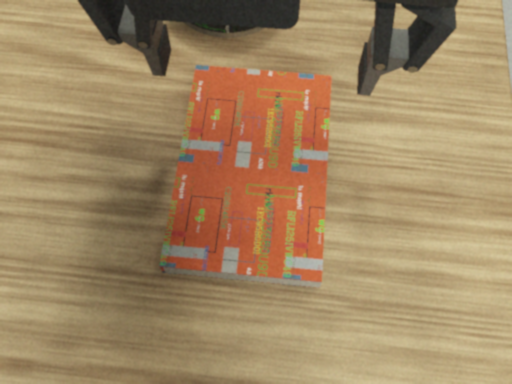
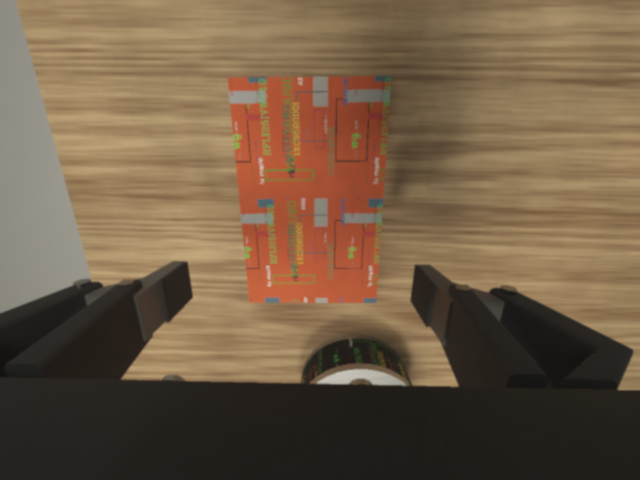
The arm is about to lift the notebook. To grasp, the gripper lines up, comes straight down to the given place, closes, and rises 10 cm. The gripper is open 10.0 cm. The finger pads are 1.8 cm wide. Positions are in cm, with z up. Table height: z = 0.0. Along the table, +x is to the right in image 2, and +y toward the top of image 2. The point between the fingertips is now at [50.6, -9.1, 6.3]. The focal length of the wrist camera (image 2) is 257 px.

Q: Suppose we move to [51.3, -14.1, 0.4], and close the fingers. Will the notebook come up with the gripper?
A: No.

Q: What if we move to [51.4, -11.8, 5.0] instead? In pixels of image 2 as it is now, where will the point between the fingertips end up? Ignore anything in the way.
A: [319, 315]

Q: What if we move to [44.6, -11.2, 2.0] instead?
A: [214, 280]

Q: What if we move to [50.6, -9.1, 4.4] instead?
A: [304, 264]

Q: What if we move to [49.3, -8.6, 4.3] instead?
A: [278, 255]

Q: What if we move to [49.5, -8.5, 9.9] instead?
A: [254, 315]

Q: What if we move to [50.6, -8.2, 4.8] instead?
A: [303, 251]

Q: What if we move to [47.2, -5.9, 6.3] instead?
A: [217, 211]

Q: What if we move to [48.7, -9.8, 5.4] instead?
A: [265, 286]
